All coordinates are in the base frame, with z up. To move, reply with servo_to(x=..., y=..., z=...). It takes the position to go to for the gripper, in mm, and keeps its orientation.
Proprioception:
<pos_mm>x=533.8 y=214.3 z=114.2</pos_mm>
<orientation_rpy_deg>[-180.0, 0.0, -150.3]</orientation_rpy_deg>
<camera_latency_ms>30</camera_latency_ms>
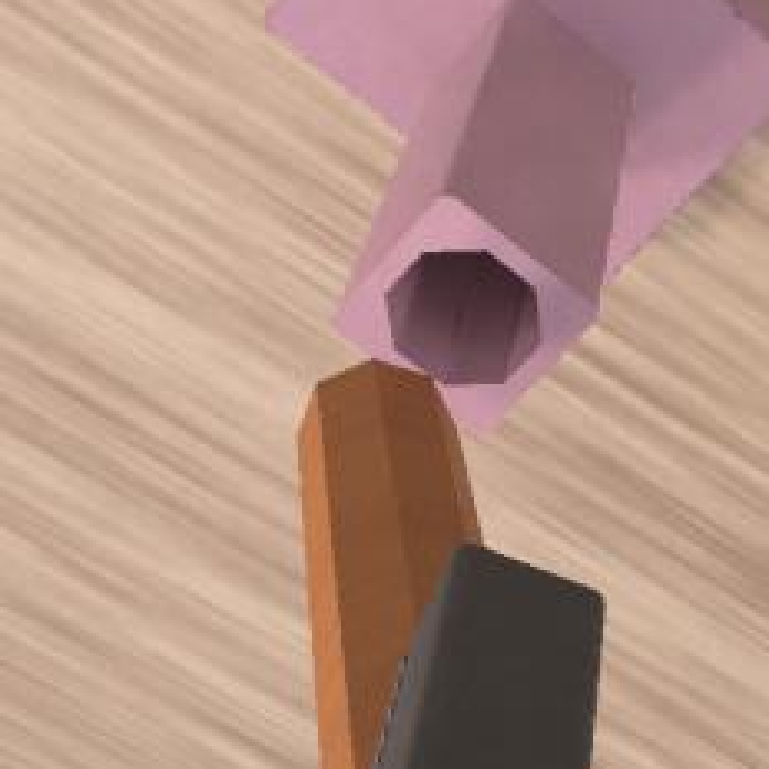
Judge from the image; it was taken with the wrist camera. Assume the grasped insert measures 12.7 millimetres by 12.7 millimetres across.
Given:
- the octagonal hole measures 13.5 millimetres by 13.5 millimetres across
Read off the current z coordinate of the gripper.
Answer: 114.2 mm
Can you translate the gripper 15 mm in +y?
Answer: servo_to(x=533.8, y=229.3, z=114.2)
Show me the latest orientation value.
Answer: [-180.0, 0.0, -150.3]
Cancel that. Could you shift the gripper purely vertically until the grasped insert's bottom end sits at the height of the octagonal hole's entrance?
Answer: servo_to(x=533.8, y=214.3, z=104.9)
